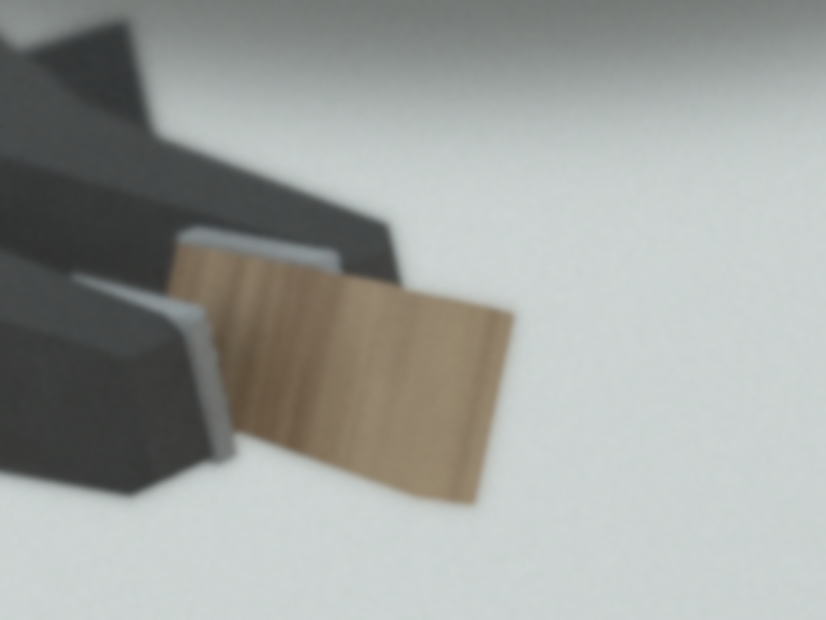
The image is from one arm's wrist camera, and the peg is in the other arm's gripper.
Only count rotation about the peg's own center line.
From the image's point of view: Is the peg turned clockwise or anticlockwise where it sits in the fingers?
Clockwise

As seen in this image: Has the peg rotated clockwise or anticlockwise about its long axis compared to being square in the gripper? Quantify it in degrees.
Clockwise, 30°

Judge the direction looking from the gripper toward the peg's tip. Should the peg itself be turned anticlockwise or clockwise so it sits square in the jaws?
Clockwise

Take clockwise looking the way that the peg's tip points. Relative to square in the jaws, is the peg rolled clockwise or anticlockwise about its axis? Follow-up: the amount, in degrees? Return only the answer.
Anticlockwise, 30°
